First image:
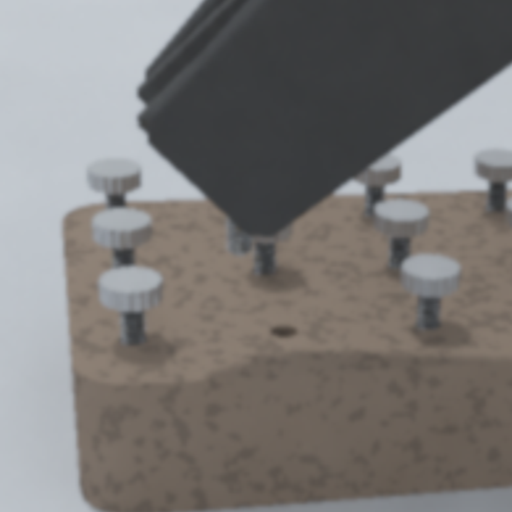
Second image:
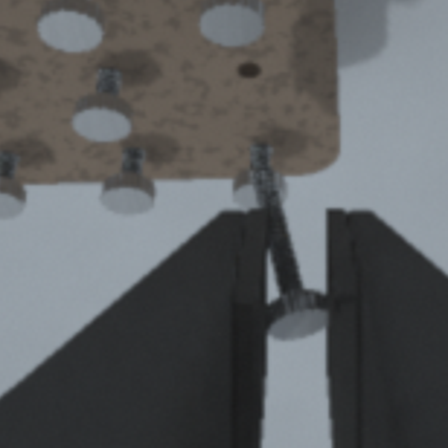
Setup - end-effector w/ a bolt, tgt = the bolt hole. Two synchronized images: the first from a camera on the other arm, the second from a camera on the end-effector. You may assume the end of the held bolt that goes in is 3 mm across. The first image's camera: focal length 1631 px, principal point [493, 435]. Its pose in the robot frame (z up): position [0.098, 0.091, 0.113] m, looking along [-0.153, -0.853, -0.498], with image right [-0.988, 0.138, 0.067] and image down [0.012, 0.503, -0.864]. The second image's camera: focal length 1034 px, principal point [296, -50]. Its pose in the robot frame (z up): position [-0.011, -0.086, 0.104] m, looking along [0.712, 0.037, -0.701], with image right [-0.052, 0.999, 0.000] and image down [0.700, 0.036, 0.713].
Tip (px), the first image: [239, 248]
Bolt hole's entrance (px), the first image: [284, 331]
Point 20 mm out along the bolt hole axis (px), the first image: [284, 174]
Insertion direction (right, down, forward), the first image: [-0.07, 0.86, 0.50]
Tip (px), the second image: [261, 172]
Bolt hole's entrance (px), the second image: [248, 70]
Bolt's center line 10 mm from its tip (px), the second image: [279, 244]
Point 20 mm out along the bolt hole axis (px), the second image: [243, 210]
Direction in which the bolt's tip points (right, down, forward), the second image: [-0.23, -0.70, 0.68]
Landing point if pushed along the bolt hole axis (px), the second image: [263, 95]
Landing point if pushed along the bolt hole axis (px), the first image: [240, 339]
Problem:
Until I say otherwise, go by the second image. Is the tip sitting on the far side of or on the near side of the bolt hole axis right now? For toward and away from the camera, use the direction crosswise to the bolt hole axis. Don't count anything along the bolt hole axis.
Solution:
Far side
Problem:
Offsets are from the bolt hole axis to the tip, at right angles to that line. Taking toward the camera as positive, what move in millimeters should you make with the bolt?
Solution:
5 mm
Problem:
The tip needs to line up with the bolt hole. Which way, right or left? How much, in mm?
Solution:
2 mm left
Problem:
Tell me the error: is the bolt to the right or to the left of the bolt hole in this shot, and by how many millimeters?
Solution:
To the right, 2 millimeters
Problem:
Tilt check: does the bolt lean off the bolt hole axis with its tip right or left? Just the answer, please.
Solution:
Left
